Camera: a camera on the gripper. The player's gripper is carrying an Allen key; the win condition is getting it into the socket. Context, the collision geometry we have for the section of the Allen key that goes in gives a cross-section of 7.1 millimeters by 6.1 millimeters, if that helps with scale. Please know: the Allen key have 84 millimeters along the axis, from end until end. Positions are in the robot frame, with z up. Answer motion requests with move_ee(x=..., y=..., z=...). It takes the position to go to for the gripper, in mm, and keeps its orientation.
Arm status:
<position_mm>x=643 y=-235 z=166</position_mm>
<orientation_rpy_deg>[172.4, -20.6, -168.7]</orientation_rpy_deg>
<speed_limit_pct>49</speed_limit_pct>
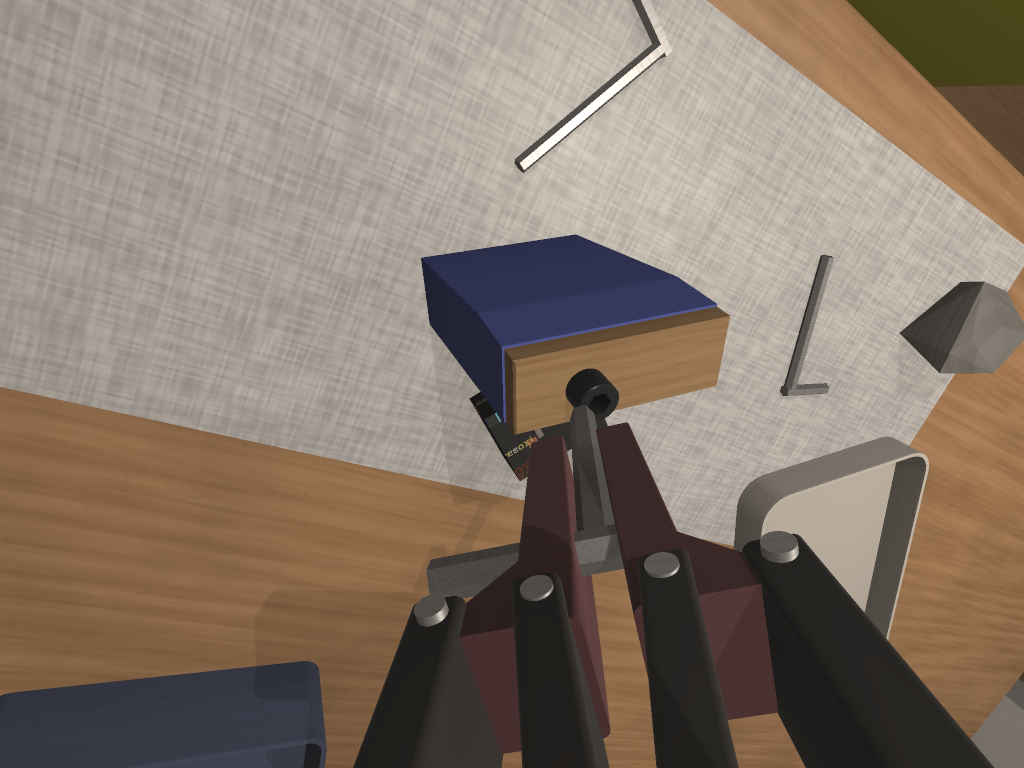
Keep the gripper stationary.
move_ee(x=643, y=-235, z=166)
